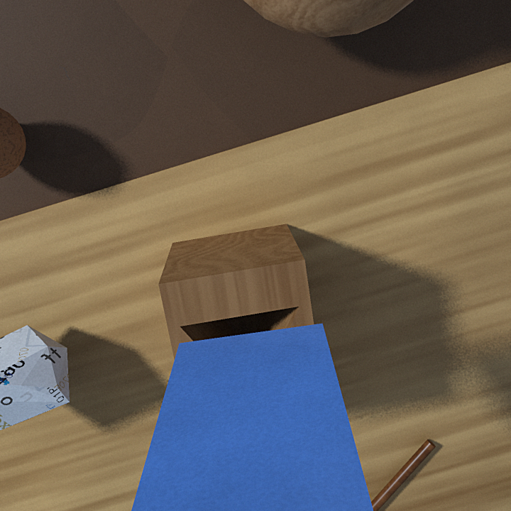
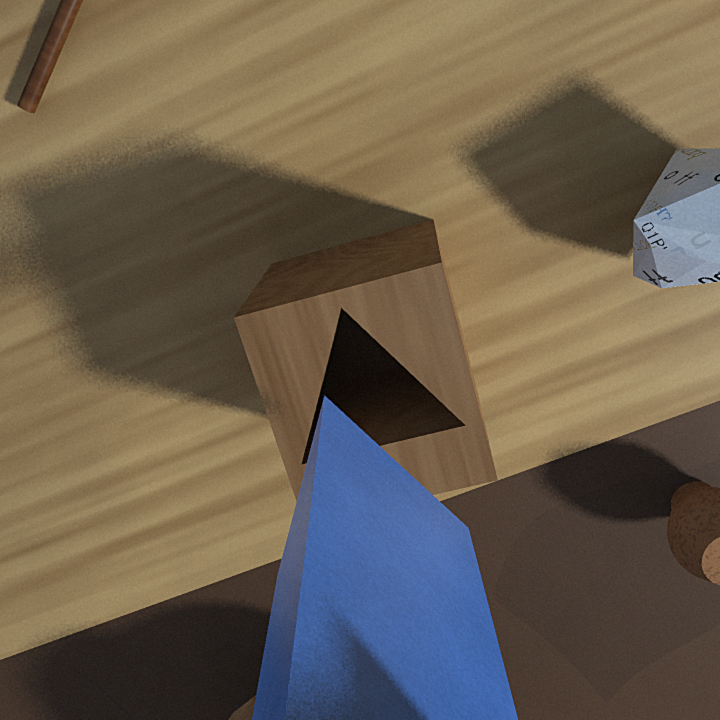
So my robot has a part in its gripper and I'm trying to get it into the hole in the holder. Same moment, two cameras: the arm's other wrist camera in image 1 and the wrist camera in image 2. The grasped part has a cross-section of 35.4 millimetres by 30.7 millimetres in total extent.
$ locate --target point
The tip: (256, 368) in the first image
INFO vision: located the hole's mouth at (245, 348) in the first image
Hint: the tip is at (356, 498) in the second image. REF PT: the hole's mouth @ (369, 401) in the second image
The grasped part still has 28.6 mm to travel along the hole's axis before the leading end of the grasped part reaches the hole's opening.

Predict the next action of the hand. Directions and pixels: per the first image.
Tilt the part's tail end 3.3° right, pivoting on its tip. Shift the part 2.6 mm left and 6.8 mm away from the camera. Then guide it straight in.
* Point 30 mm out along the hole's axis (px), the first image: (249, 396)
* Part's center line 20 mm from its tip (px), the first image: (256, 411)
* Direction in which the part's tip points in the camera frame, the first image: [0.00, -0.29, 0.96]
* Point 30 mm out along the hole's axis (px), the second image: (362, 465)
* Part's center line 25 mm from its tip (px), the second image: (356, 573)
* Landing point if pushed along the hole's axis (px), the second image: (364, 433)
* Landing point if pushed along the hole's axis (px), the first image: (251, 326)
